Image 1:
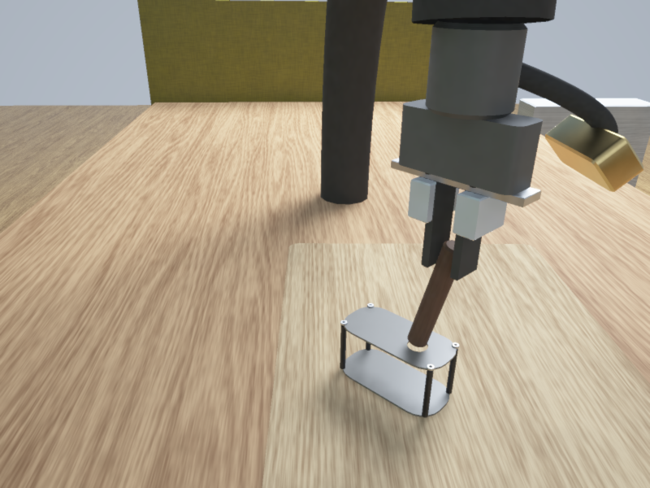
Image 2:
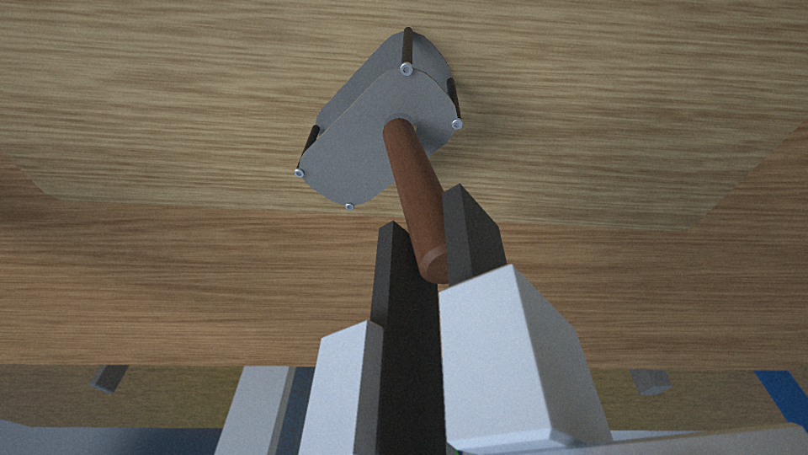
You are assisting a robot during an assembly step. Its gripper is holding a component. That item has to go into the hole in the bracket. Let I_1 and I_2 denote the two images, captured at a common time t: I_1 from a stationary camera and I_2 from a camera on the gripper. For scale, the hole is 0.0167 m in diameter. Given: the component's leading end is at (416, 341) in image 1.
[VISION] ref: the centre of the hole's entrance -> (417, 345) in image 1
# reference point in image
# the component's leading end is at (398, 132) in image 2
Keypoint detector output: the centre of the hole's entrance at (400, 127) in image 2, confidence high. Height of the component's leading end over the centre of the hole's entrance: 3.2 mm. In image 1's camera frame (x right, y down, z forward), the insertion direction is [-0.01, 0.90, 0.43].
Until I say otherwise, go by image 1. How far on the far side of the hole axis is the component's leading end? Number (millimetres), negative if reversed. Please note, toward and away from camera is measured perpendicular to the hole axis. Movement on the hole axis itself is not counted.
0.7
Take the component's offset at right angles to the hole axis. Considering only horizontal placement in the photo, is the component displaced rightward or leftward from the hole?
It's displaced leftward.
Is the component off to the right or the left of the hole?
It's off to the left.
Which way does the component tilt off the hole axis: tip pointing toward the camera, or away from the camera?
Away
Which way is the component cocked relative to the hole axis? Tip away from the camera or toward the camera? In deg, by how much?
Away, 8.0 degrees
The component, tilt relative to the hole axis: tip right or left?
Left
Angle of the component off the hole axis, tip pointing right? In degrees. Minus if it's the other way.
-11.7
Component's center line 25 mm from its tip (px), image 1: (425, 318)
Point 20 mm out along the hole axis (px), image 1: (419, 324)
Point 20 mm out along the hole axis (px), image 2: (398, 151)
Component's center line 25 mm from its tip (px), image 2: (406, 155)
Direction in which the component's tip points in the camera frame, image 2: [-0.19, -0.62, 0.76]
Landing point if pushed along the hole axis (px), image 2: (398, 129)
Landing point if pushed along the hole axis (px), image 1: (416, 344)
